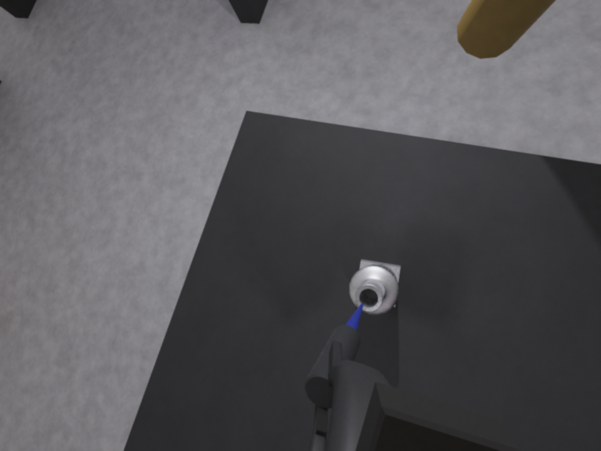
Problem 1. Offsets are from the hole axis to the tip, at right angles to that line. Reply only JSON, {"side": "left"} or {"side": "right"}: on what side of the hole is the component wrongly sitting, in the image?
{"side": "left"}
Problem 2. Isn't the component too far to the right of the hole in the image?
No
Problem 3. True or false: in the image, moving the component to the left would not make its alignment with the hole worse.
False
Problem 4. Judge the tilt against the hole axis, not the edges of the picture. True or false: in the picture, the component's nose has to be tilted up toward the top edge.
False
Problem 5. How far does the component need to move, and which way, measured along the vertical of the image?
3.8 mm toward the top
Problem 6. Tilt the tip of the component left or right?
Left
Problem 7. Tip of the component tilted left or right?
Right
